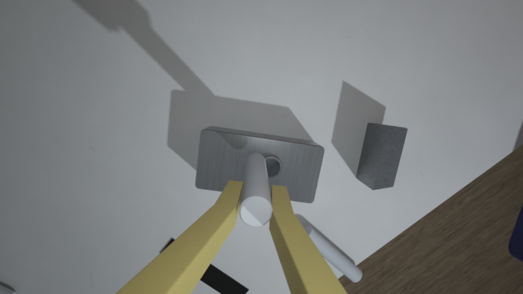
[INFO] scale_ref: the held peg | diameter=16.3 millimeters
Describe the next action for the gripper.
Swing the held peg's rear end 2° to the near side, pivoting on its leading end. Shift the held peg 11.8 mm right and 9.9 mm to the far side. Then guide it straight in.
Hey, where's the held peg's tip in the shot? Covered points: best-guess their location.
x=255, y=162
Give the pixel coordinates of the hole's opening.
x=270, y=167
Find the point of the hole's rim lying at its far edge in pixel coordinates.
x=271, y=176
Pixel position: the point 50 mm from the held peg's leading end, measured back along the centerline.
x=255, y=186
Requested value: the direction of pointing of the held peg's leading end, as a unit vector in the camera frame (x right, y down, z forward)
[-0.02, -0.23, 0.97]
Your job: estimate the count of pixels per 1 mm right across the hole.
1.1
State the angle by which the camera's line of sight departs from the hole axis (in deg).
17°
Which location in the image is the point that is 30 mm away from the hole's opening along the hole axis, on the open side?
x=273, y=178
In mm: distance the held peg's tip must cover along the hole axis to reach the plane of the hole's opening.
Can't tell exactly at this size: probably 3 to 24 mm. A closer look would help.
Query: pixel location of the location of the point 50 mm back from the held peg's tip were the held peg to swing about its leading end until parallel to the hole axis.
x=256, y=183
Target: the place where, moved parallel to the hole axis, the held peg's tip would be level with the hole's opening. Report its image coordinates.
x=255, y=159
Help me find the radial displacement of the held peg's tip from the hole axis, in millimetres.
15.4 mm
